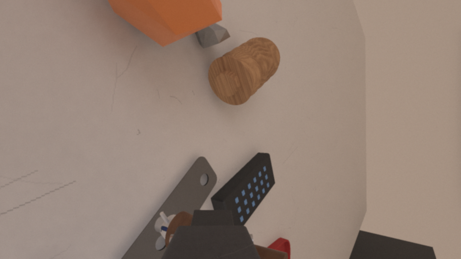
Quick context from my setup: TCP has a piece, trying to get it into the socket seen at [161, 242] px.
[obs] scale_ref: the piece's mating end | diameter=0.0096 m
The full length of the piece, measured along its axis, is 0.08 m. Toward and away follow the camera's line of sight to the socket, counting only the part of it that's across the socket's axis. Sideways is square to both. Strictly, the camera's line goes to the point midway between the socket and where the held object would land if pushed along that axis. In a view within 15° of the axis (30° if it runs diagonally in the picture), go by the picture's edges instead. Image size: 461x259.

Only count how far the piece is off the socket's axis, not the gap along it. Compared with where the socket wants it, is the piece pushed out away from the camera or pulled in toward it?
Pulled in
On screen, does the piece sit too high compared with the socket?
Yes
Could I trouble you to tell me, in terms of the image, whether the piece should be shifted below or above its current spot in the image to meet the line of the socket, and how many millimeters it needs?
Below, 9.8 mm
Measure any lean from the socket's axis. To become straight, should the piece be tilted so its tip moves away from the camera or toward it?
It should be tilted so its tip moves away from the camera.
